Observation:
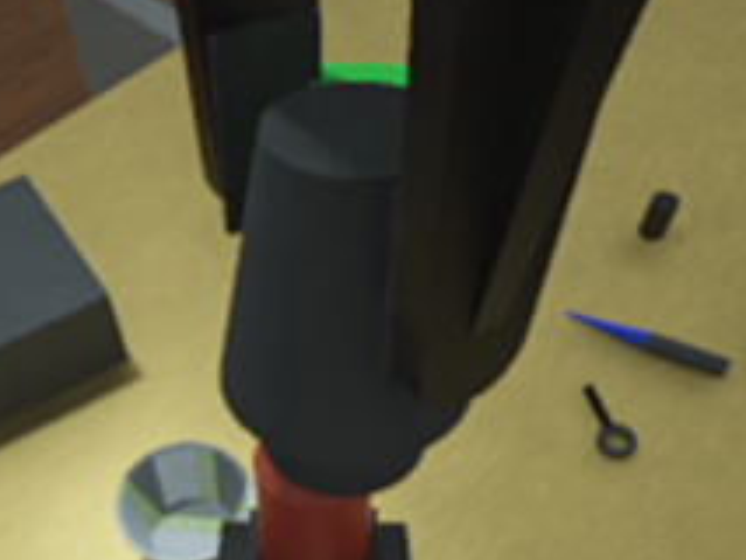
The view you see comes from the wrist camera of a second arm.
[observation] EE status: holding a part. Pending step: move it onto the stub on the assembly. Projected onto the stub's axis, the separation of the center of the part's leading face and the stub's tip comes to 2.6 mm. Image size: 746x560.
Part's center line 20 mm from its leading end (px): [350, 283]
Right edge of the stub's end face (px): [358, 448]
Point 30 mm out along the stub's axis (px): [314, 205]
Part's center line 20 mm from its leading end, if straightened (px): [350, 283]
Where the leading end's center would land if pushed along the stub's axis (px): [342, 451]
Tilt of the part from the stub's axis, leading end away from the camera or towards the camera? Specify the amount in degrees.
0°
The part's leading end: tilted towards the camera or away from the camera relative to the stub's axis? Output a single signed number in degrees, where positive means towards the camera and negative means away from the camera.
0
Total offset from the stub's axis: 3 mm
